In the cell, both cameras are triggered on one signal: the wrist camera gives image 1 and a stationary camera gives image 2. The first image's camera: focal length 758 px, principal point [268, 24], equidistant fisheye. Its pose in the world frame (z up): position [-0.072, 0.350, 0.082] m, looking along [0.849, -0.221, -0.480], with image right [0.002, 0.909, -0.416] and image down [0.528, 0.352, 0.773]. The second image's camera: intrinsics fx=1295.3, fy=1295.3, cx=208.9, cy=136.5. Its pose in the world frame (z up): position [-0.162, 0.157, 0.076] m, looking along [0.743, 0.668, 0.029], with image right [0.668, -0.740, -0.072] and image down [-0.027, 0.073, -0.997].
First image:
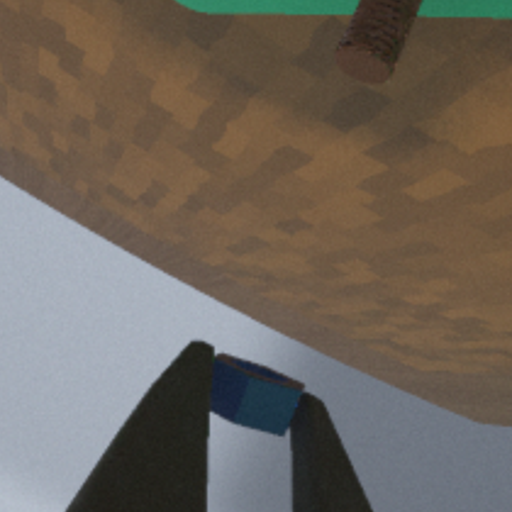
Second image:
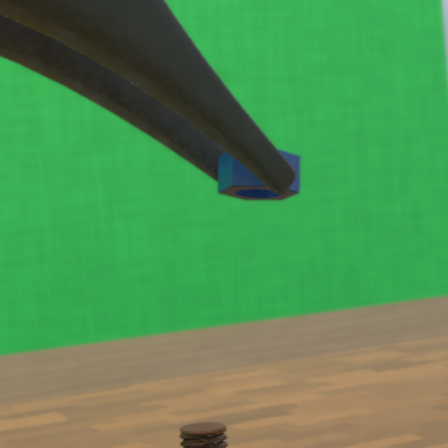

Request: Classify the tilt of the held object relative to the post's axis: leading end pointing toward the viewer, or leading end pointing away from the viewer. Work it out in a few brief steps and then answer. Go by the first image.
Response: If it were straight, the held object would be seen about 85° from end-on
It's seen about 98° from end-on
Its rear end leans 98 - 85 = 13° away from the viewer, so its leading end points toward the viewer
So: toward

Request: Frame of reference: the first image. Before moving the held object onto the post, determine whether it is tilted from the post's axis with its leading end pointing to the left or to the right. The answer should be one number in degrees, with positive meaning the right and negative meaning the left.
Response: -4

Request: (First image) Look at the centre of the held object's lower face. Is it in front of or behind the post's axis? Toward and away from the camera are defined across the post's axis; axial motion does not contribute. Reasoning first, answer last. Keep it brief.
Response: The first image: leading end at [259, 370], post at [362, 67]
The second image: leading end at [258, 193], post at [202, 426]
Let g be the gap along the axis, d the offset away from the first image's camera, and s the offset to the right in the first image
s ≈ 5.4 mm
In the first image it looks 53.4 mm out along the axis: 0.88 g + 0.48 d - 0.01 s = 53.4
In the second image it looks 16.1 mm across the axis (right is positive): 0.74 d - 0.68 s = 16.1
Solving: g = 46.2 mm, d = 26.7 mm
So: behind
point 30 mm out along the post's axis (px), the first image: [284, 237]
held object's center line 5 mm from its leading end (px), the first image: [249, 397]
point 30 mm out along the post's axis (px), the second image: [192, 280]
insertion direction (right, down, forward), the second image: [0.07, 1.00, -0.03]
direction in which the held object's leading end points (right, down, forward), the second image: [-0.03, 0.97, -0.23]
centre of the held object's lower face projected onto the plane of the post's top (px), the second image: [273, 401]
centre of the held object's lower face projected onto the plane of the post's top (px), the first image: [363, 143]

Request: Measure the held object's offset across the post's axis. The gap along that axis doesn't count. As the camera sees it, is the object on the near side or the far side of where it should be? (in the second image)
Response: the far side

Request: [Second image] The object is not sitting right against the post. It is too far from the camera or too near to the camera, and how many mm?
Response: Too far from the camera, by 22.5 mm.

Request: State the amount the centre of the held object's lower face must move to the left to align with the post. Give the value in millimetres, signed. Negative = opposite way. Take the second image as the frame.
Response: 15.4

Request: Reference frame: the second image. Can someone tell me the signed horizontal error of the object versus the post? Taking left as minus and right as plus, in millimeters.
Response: +15.4 mm
